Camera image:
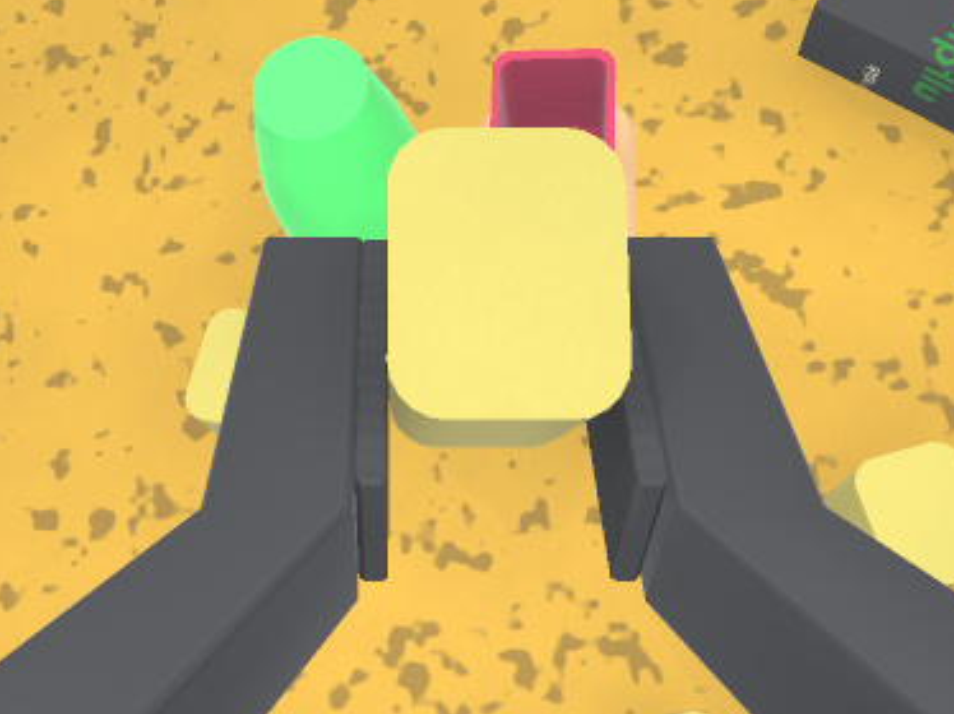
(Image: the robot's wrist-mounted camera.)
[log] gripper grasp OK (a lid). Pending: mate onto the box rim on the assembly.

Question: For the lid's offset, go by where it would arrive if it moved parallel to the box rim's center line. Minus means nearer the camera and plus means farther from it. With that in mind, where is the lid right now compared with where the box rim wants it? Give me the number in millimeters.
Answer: -21.9 mm
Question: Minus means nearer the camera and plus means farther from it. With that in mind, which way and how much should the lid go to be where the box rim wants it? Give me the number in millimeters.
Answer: +21.9 mm
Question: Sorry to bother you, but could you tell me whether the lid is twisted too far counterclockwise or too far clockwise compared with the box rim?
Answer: Counterclockwise
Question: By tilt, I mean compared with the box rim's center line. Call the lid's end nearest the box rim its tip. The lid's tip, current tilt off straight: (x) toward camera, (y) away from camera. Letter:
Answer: y
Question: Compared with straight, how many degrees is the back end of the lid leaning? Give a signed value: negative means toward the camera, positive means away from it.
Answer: -4°
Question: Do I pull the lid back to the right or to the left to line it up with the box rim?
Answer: right
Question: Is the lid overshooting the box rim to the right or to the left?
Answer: left
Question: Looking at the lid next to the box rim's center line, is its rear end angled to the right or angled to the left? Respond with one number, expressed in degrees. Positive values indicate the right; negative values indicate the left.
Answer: +9
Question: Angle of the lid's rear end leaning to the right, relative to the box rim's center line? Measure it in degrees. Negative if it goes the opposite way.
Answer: +9
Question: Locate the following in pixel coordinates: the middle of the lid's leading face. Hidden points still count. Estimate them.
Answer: (481, 334)
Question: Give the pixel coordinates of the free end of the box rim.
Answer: (551, 125)
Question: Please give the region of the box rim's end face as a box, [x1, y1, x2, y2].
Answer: [487, 47, 615, 204]
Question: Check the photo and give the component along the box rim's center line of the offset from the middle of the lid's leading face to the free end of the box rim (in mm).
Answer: 2.6 mm
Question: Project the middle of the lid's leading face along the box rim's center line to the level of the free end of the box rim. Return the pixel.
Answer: (483, 340)
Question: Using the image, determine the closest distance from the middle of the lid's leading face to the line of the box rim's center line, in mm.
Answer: 24.2 mm
